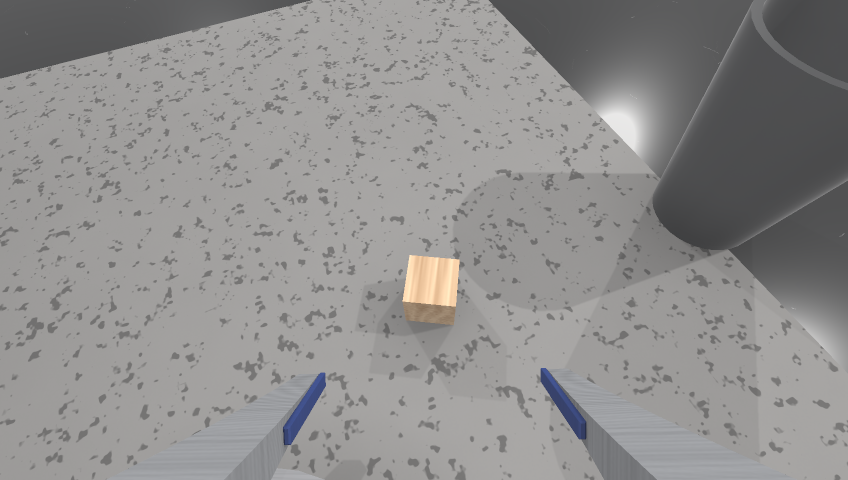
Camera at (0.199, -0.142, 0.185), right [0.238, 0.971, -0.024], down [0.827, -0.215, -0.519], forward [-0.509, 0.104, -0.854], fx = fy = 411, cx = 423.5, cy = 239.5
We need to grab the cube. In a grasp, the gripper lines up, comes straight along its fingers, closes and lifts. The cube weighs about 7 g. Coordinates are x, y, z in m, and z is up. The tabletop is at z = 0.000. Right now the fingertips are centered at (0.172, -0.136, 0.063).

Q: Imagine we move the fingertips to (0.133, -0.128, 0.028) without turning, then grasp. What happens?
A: The fingers miss it, and close on air.
